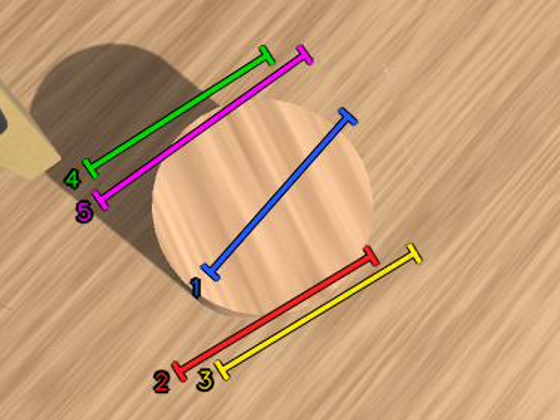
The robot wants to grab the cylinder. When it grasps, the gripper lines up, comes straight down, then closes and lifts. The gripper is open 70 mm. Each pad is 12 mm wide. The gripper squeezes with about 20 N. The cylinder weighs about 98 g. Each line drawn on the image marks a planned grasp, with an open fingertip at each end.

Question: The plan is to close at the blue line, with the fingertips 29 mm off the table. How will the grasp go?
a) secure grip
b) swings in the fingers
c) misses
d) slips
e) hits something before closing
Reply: e
